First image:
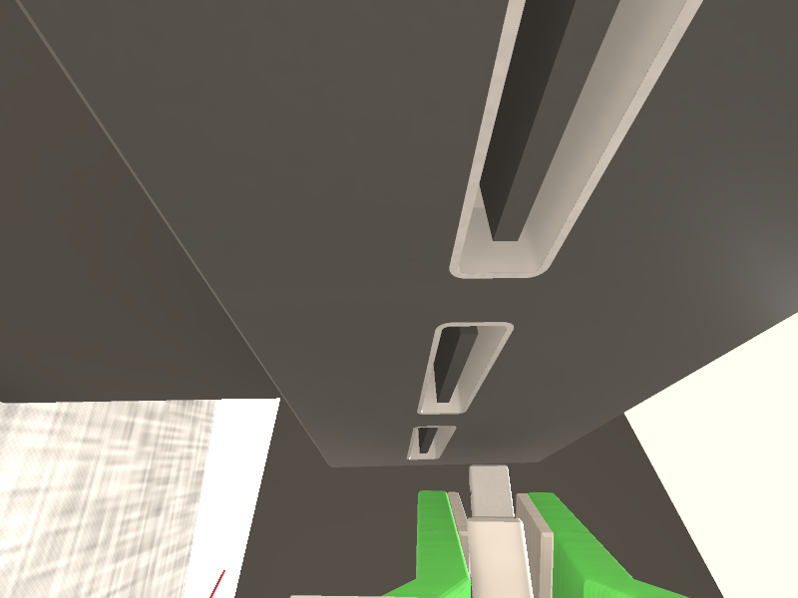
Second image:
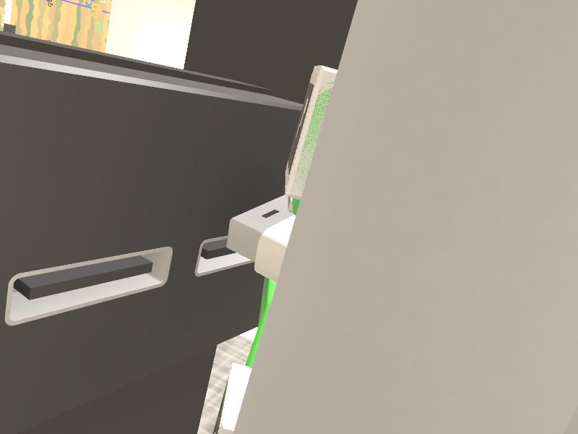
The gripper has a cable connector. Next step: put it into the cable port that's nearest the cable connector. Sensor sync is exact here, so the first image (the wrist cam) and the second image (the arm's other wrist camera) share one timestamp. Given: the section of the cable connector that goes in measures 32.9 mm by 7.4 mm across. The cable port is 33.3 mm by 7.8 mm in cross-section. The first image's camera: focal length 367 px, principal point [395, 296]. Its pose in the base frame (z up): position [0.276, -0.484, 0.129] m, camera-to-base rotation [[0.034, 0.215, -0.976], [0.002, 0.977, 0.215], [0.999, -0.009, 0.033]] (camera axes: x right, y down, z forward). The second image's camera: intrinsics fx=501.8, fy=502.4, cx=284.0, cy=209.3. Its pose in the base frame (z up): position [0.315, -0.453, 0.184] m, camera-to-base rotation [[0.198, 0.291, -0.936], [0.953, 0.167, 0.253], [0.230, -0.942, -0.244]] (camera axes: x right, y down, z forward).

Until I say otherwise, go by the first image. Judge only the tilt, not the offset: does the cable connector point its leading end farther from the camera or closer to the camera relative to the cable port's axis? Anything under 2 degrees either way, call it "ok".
closer
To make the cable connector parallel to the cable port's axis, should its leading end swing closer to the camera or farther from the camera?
farther
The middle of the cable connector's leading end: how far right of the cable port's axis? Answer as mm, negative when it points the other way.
13.0
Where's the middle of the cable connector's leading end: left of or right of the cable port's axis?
right
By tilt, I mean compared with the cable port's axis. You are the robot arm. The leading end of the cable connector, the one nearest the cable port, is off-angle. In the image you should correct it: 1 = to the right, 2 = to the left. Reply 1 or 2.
2
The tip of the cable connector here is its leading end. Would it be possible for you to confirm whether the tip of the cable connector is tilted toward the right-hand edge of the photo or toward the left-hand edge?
It is tilted toward the right-hand edge.
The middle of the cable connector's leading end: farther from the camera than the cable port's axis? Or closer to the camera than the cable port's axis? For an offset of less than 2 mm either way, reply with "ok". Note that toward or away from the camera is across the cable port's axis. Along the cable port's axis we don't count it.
ok
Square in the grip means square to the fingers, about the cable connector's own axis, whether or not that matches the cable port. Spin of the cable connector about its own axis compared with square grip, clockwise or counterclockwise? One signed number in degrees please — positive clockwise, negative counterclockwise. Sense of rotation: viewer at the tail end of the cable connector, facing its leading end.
-10.8
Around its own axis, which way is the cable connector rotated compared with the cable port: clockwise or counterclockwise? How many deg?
counterclockwise, 10.8 degrees
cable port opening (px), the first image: [428, 445]
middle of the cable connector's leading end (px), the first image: [485, 473]
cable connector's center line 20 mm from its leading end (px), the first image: [496, 580]
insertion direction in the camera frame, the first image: [-0.03, -0.82, 0.57]
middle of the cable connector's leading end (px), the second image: [271, 212]
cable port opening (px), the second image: [244, 248]
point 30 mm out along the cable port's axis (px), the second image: [343, 296]
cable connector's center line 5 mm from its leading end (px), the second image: [288, 220]
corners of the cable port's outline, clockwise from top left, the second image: [202, 243], [284, 227], [278, 253], [196, 274]
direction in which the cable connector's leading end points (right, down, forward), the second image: [-0.82, -0.36, 0.46]
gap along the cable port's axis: 7.3 mm
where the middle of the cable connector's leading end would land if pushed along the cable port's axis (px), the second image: [248, 203]
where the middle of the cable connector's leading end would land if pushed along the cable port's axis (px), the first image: [480, 441]
